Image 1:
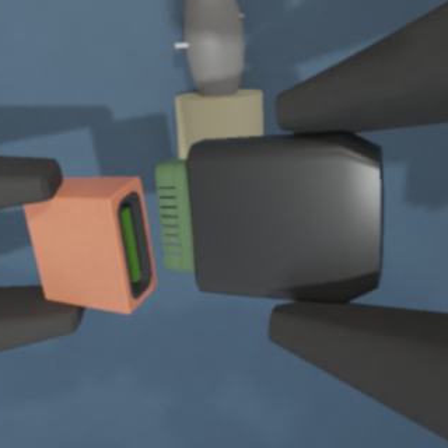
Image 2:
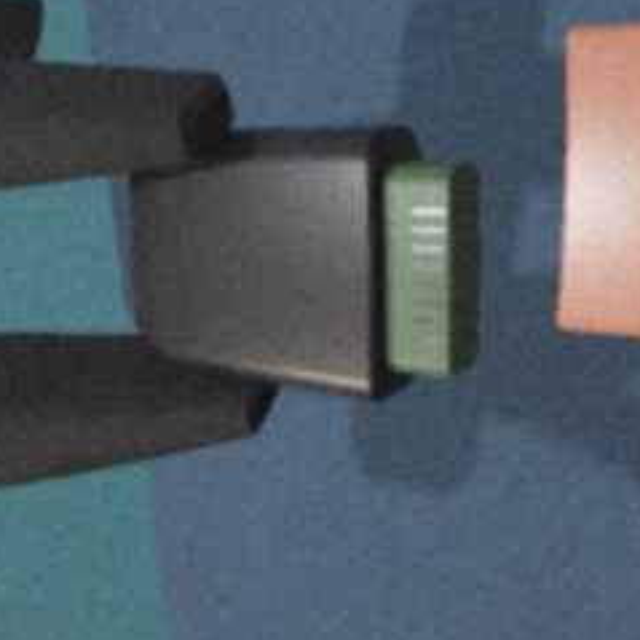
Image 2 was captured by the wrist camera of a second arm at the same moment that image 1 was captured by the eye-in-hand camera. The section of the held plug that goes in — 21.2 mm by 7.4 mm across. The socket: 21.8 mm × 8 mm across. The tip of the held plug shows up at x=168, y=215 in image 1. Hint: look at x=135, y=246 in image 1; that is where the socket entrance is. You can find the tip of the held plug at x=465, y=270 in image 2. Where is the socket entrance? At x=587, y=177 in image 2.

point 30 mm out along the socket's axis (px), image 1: x=268, y=255
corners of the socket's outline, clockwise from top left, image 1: x=118, y=206, x=136, y=192, x=151, y=280, x=134, y=298
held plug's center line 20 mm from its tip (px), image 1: x=265, y=217
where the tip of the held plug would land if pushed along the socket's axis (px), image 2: x=571, y=278
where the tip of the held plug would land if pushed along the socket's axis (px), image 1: x=120, y=213
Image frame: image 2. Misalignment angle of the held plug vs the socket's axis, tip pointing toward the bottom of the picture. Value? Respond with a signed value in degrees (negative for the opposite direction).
0
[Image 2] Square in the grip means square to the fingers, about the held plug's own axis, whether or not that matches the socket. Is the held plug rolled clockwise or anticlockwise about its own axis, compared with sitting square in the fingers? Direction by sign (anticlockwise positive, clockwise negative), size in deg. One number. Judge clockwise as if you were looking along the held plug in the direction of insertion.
16
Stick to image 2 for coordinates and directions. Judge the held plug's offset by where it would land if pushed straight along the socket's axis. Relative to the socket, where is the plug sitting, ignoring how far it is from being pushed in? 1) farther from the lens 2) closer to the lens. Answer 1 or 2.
2
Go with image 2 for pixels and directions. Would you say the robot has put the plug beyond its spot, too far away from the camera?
No
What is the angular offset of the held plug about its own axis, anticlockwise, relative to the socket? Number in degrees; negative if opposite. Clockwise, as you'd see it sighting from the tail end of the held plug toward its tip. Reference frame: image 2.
-7
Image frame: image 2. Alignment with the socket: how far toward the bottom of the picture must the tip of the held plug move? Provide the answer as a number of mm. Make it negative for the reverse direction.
-9.5
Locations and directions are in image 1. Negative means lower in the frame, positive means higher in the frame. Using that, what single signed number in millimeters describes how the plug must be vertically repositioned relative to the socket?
-6.7 mm
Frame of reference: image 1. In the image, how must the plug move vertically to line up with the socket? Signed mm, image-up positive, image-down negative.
-6.7 mm
